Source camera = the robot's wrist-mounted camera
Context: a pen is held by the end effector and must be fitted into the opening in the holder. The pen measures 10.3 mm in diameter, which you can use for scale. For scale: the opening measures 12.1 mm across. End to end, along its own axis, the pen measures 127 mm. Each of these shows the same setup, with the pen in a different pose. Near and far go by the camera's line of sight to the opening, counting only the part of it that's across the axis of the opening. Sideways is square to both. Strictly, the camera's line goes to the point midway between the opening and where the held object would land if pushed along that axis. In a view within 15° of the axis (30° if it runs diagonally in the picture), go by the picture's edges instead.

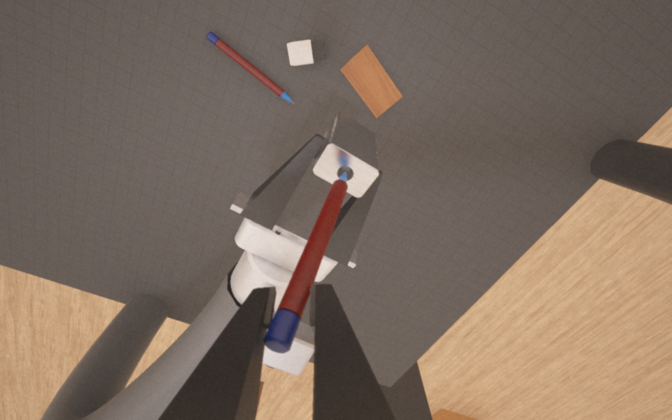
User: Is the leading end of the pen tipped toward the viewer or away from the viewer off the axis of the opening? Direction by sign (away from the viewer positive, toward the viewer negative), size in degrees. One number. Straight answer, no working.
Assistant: -3
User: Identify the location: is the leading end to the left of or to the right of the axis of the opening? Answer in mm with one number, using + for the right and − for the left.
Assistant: 0

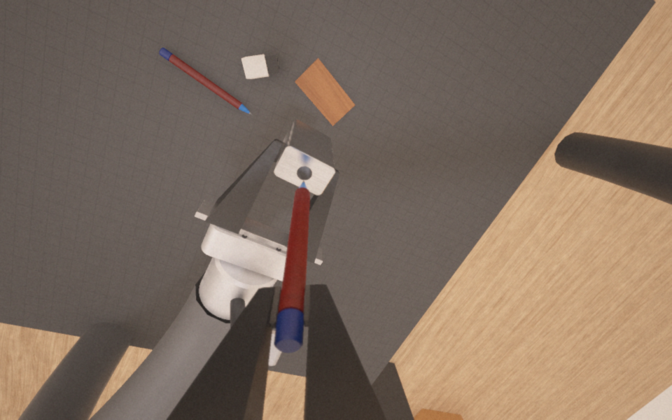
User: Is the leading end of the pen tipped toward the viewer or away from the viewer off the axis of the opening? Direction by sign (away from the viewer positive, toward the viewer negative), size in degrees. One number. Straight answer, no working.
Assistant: 0
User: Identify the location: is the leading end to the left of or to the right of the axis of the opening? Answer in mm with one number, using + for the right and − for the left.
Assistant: 0

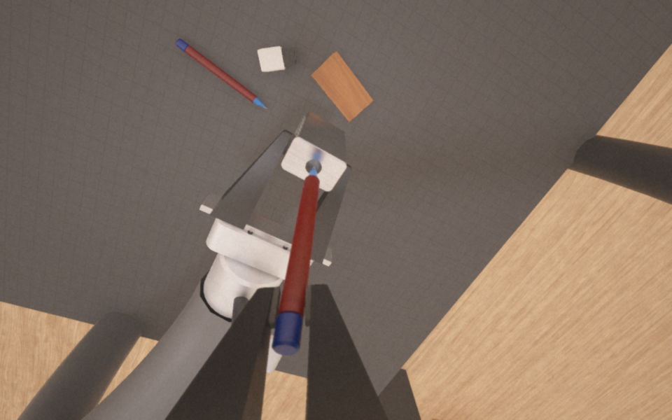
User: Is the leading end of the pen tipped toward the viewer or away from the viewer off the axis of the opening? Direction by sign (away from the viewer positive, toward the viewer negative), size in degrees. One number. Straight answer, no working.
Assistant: -7
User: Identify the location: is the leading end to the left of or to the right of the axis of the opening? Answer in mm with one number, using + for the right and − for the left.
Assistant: 1

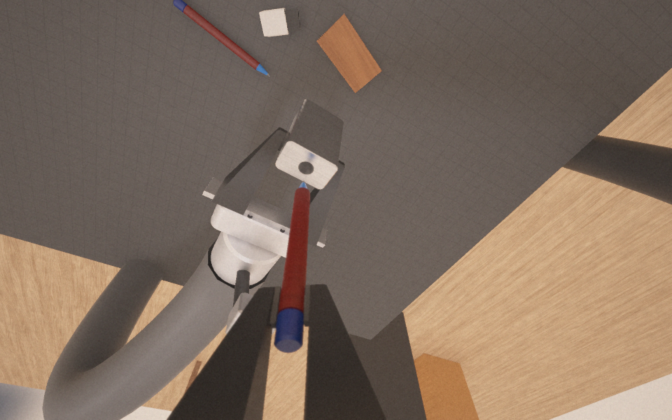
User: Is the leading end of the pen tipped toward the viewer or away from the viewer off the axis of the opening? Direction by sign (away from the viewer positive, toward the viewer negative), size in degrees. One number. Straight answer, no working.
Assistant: 13

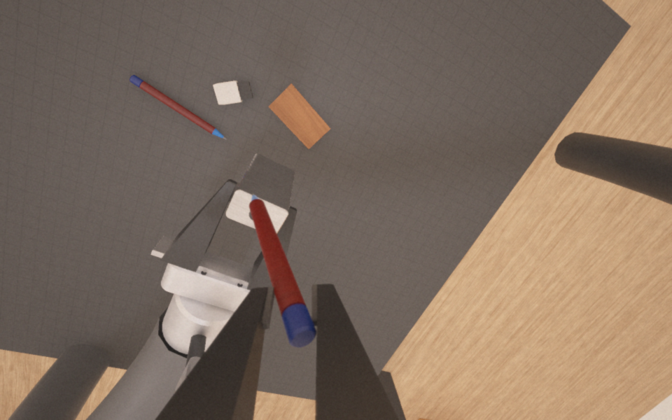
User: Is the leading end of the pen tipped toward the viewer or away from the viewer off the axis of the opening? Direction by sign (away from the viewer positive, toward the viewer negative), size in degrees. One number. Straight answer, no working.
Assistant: 11
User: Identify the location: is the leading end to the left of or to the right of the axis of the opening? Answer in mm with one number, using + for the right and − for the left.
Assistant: -8

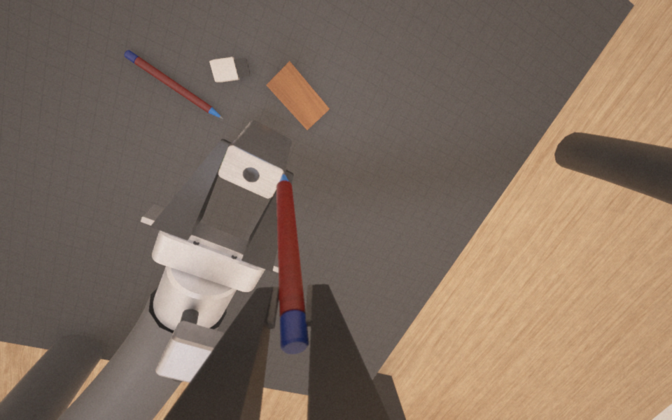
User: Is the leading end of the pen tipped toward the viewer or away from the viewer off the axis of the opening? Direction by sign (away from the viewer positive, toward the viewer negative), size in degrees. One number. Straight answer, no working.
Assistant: -2
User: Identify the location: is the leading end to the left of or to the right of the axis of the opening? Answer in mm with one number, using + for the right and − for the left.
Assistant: 20
